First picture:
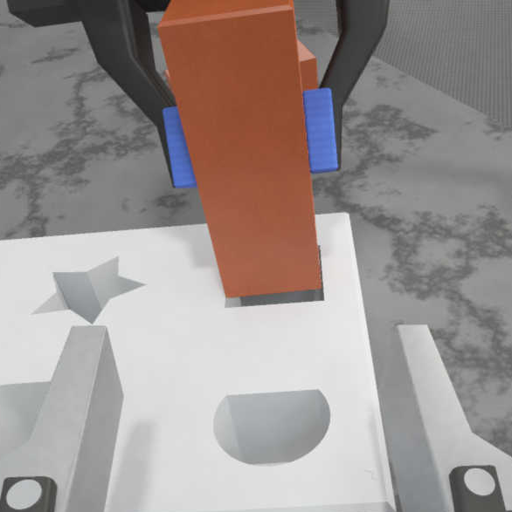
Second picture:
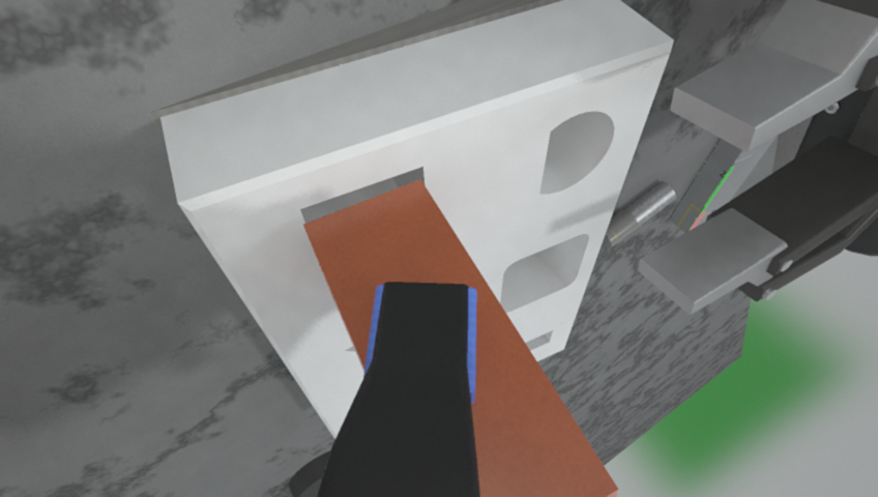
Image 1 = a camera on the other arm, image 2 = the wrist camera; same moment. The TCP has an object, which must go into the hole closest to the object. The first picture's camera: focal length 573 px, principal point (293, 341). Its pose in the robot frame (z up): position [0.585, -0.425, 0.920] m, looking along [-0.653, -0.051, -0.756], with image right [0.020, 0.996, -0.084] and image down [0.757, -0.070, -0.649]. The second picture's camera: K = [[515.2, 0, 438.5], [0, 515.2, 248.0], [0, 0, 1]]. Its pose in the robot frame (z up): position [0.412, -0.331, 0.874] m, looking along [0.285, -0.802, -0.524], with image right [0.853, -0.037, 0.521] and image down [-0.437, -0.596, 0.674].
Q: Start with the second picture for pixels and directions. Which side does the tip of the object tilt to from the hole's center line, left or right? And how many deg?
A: 1° left

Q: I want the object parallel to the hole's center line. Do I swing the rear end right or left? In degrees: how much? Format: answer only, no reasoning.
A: 1° left

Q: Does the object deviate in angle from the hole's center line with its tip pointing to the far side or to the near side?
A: near side

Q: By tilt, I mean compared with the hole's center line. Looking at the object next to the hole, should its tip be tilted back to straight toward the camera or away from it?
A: Its tip should be tilted back away from the camera.
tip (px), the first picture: (274, 266)
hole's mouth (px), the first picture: (274, 274)
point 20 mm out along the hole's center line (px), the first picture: (268, 223)
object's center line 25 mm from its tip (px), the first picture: (263, 201)
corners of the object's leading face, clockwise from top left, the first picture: (234, 246), (314, 237), (319, 288), (229, 298)
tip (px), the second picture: (371, 236)
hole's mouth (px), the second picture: (372, 228)
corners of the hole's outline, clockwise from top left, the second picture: (300, 209), (423, 166), (429, 243), (328, 282)
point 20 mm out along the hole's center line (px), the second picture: (400, 283)
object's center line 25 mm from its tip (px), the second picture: (409, 309)
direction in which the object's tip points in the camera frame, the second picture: [-0.44, -0.73, 0.53]
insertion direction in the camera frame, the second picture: [-0.42, -0.72, 0.55]
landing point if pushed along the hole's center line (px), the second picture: (368, 229)
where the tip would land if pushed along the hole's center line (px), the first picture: (274, 272)

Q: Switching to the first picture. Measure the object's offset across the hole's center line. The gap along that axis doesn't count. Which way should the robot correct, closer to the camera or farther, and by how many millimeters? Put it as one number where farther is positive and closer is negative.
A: -1 mm

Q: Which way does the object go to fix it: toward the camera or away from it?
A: Toward the camera, 1 mm.
